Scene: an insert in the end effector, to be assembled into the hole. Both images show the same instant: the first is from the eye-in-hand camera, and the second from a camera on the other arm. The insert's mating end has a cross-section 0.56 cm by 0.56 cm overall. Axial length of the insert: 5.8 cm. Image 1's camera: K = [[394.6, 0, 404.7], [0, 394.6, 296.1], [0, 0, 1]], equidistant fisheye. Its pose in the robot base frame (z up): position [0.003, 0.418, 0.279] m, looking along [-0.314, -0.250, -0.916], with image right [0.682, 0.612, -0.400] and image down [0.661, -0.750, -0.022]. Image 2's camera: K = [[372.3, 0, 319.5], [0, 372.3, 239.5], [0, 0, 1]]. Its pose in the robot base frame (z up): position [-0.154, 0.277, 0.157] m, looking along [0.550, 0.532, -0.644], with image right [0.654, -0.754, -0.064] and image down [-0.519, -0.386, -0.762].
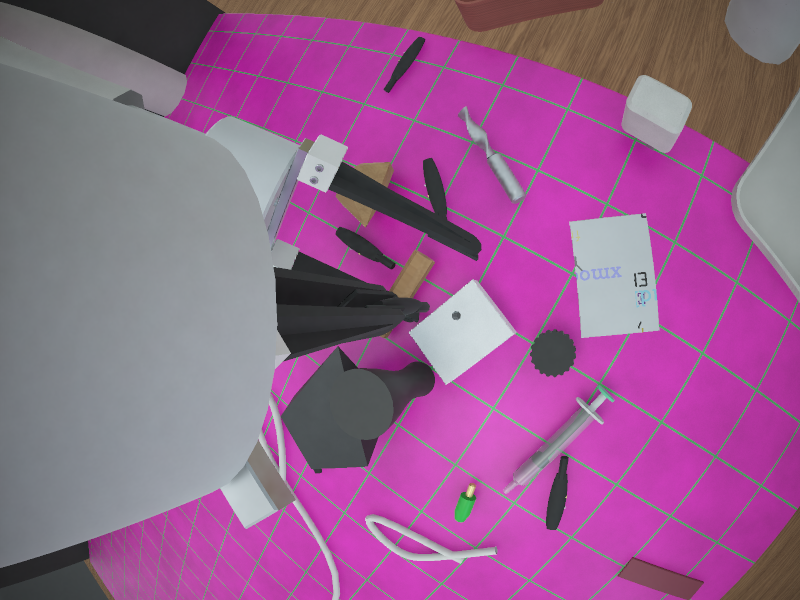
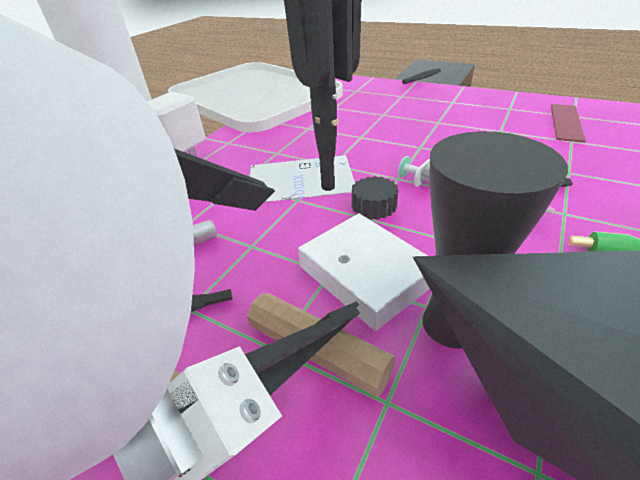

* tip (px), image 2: (328,187)
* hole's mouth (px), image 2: (343,258)
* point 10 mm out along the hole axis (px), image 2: (343,244)
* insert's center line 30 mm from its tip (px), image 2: (324,117)
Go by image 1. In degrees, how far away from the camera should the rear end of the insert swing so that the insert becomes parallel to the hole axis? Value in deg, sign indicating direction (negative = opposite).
0.0
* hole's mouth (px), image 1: (456,315)
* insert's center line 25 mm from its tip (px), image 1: (407,307)
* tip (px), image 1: (425,307)
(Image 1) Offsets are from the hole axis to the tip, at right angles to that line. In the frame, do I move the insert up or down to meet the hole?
down
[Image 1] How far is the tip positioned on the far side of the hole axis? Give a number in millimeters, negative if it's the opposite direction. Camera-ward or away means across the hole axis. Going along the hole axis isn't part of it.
4.3
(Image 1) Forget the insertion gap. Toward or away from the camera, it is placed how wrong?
Too far away from the camera
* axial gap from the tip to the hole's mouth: 45.9 mm
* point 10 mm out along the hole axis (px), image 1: (451,316)
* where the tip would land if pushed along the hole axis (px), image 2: (332,265)
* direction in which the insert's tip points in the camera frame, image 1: [0.40, 0.02, 0.92]
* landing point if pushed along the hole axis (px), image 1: (449,306)
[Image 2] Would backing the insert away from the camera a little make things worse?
No
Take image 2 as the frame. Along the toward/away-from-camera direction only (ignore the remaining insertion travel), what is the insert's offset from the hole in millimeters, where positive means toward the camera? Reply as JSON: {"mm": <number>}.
{"mm": 4.8}
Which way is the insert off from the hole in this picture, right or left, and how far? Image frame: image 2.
Left, 5.7 mm
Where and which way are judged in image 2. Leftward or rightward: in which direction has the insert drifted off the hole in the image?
Leftward
